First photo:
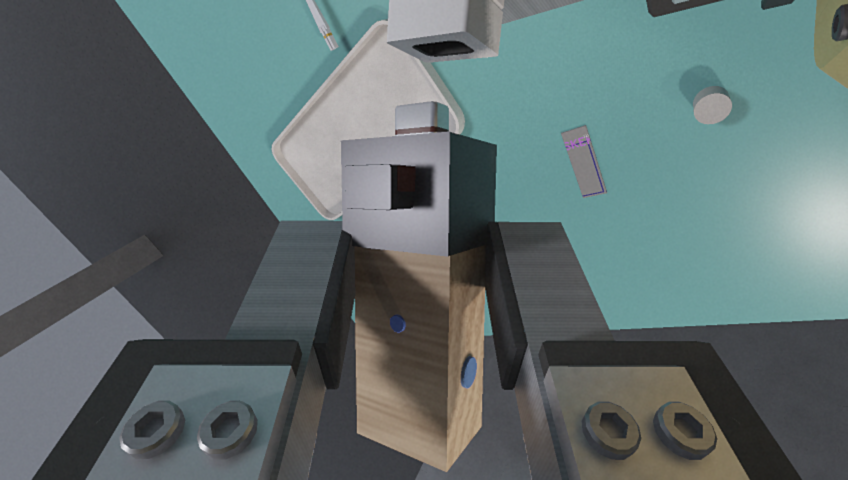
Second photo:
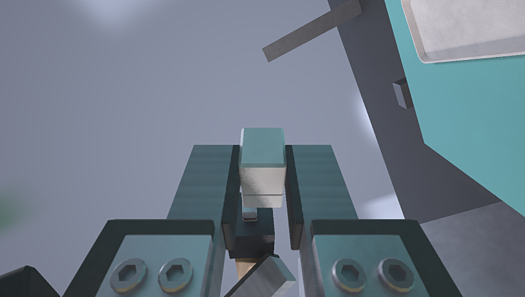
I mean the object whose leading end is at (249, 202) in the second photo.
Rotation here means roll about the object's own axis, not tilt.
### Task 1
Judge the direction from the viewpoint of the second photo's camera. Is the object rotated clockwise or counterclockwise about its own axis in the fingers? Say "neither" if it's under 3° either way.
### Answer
Clockwise
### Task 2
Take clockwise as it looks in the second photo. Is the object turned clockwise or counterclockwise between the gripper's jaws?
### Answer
Clockwise
